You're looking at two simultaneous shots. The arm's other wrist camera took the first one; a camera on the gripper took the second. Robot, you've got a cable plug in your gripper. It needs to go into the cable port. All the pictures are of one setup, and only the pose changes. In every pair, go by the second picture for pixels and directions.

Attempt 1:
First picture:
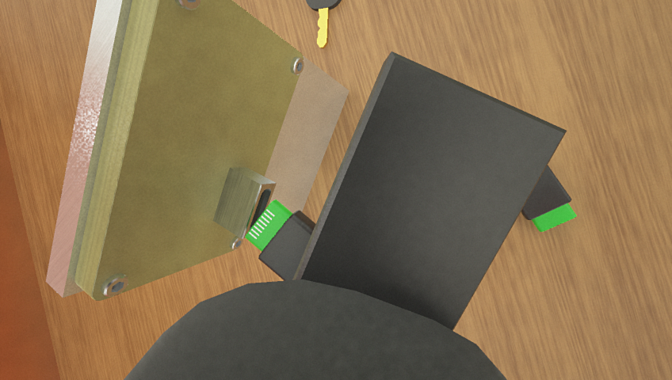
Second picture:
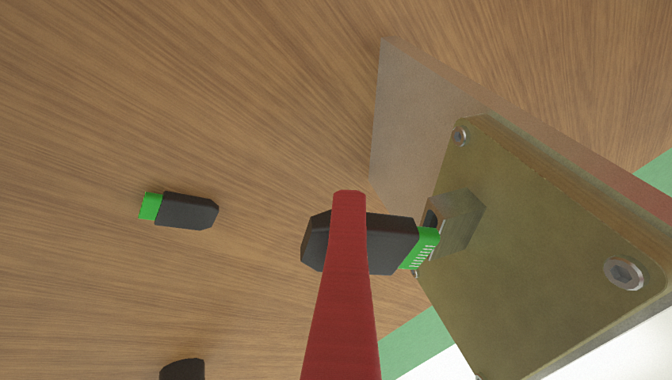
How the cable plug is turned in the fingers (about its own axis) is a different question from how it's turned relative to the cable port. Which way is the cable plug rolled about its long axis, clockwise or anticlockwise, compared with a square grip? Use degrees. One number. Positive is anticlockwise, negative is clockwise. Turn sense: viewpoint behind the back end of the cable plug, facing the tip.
1

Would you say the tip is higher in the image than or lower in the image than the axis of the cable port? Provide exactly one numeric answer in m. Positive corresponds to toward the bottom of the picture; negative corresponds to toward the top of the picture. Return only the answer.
0.0055
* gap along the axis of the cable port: 0.0049 m

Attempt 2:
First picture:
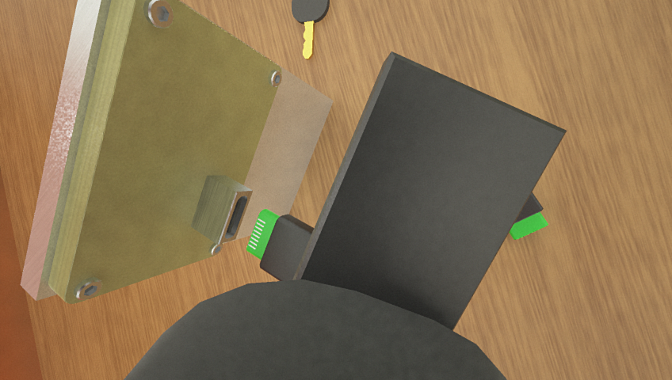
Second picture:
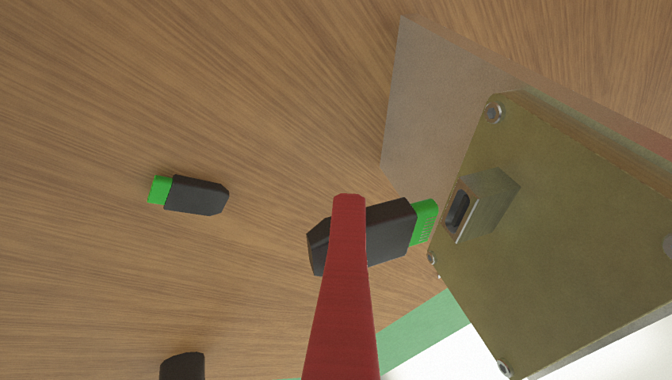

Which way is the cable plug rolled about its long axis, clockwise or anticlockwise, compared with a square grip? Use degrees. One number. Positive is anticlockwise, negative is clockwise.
0

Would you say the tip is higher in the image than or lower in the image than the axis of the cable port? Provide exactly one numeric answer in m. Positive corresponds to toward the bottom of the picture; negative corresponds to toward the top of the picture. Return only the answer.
0.0000
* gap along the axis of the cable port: 0.0108 m

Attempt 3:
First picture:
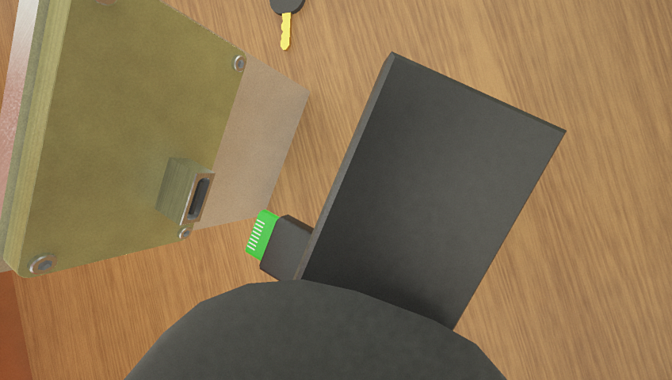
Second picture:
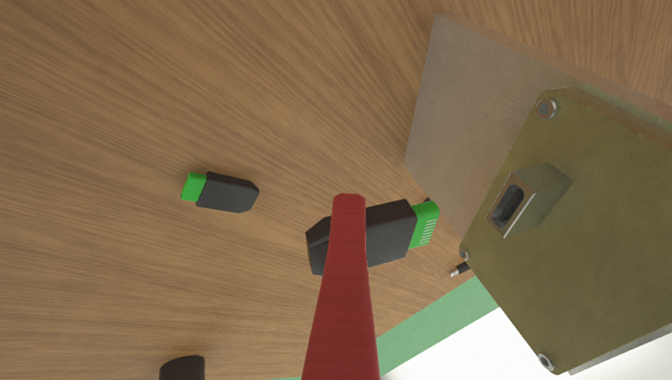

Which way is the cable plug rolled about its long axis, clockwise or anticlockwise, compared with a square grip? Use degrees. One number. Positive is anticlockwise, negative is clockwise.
0

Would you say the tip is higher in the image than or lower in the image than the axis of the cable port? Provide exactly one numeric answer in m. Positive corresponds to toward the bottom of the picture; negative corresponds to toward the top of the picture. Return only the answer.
-0.0022
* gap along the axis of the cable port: 0.0287 m
